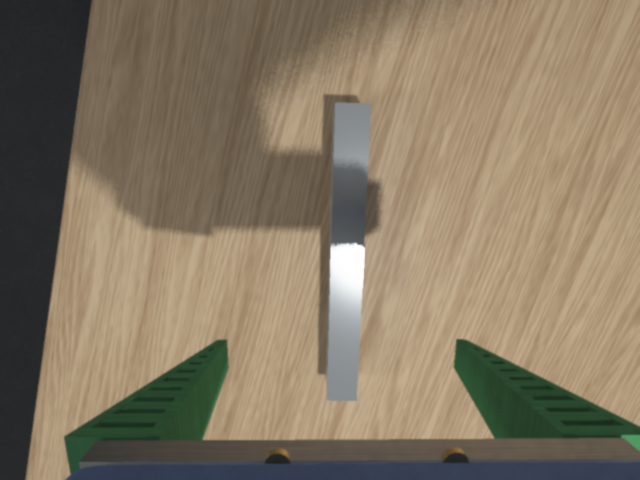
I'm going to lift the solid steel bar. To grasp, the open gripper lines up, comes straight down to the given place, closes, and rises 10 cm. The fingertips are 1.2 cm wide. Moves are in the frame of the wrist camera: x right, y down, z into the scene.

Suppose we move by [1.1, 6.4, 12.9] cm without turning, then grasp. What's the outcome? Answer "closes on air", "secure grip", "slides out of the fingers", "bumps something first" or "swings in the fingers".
swings in the fingers

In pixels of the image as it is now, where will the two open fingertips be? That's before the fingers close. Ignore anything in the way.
[289, 378] and [399, 377]

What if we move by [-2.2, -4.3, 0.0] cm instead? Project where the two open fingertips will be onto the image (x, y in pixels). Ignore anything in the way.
[168, 237] and [395, 238]

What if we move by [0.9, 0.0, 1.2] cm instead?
[258, 343] and [465, 343]

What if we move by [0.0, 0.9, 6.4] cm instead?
[260, 331] and [408, 331]

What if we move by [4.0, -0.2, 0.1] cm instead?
[337, 346] and [561, 346]

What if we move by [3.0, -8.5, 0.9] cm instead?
[310, 130] and [521, 132]

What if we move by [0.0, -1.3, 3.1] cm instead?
[246, 302] and [427, 302]
